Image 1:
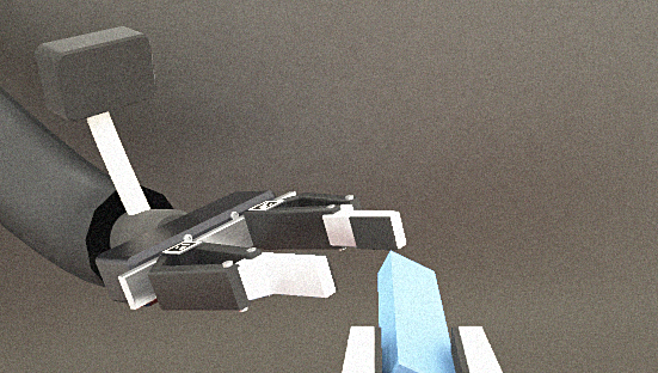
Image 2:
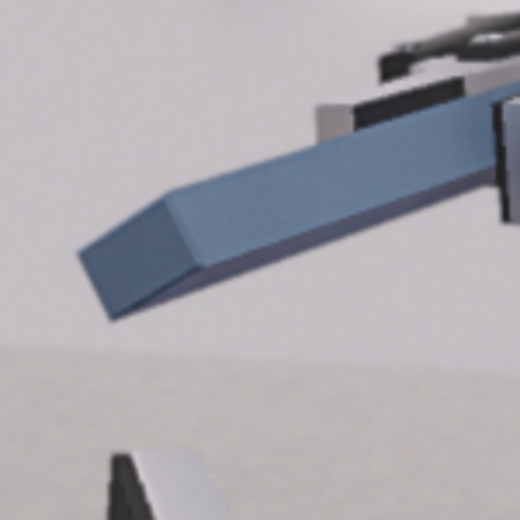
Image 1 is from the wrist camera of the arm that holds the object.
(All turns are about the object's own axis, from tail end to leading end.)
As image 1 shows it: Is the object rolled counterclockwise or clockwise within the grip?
clockwise

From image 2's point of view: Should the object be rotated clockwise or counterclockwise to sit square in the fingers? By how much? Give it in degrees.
27° clockwise

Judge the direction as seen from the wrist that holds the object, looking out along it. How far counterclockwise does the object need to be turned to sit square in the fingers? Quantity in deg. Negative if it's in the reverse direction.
+27

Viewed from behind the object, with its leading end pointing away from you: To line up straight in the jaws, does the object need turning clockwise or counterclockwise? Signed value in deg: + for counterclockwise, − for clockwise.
+27

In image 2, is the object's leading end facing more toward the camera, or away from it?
toward
